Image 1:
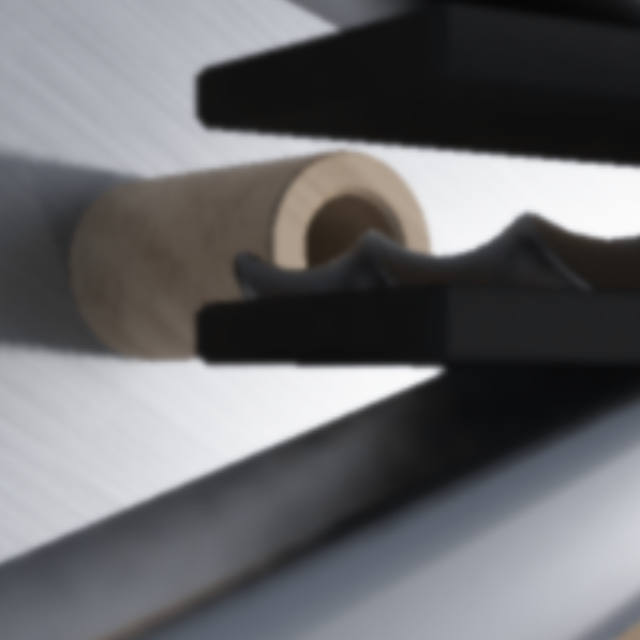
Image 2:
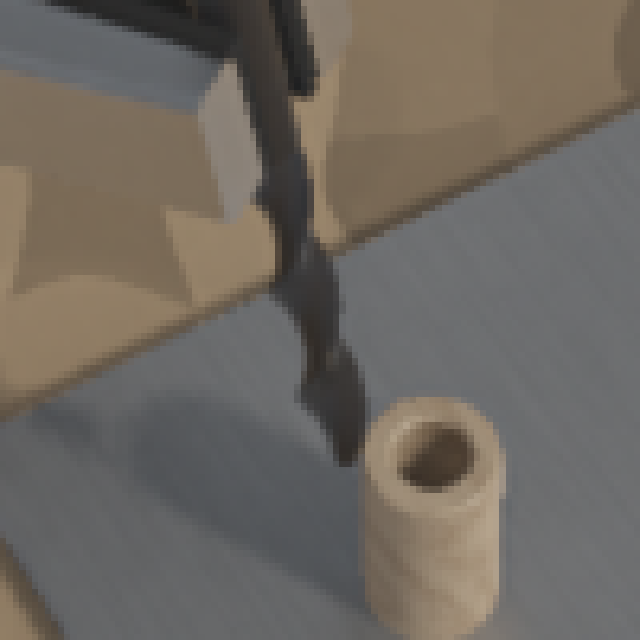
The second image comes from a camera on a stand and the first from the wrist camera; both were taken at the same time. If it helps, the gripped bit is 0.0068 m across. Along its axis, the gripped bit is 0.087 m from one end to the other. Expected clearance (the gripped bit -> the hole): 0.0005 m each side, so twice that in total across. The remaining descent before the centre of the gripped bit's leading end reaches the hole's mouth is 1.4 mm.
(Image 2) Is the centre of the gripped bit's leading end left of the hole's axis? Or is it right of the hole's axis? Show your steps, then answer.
Leading end at (343, 440), hole at (430, 453)
Gap along the axis ≈ 1.4 mm
Pushed straight in, it lands at (343, 447)
Its miss has a component of 87.6 px left
Scale that way ≈ 10.17 px/mm
Offset = 87.6 / 10.17 = 8.6 mm
So: left
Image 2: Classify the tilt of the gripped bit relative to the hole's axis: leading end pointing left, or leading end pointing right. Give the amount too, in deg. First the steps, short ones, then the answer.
Leading end at (343, 440)
50 mm back along its center line: (262, 130)
If it were straight, that would be at (335, 151)
The difference has a component of 73.4 px left
At about 10.89 px/mm, that's 73.4 / 10.89 = 6.7 mm
Its rear end leans asin(6.7 / 50) = 8° that way, so its leading end points right
So: 8 deg right
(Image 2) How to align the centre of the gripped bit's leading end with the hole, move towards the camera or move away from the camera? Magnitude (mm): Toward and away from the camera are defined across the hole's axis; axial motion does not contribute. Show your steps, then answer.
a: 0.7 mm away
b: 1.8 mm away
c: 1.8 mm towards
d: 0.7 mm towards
Image 2: leading end at (343, 440), hole at (430, 453)
Image 1: leading end at (268, 295), hole at (355, 250)
Let g be the gap along the axis, d the offset away from image 2's camera, and s the offset to the right in image 2
s ≈ -8.6 mm
In image 2 it looks 1.2 mm out along the axis: 0.52 g + 0.85 d + 0.01 s = 1.2
In image 1 it looks -5.8 mm out along the axis: 0.6 g - 0.27 d + 0.75 s = -5.8
Solving: g = 1.4 mm, d = 0.7 mm
So: d
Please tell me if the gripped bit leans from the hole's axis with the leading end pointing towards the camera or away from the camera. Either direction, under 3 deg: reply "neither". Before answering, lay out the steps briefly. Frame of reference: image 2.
If it were straight, the gripped bit would be seen about 32° from end-on
It's seen about 36° from end-on
Its rear end leans 36 - 32 = 4° away from the camera, so its leading end points towards the camera
So: towards
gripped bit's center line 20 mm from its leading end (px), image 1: (426, 282)
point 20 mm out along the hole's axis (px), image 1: (553, 231)
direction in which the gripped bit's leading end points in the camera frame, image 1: [-0.67, 0.00, 0.74]
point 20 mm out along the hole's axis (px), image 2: (430, 342)
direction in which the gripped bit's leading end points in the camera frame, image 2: [0.19, 0.68, 0.71]
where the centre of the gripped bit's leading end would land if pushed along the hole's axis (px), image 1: (256, 296)
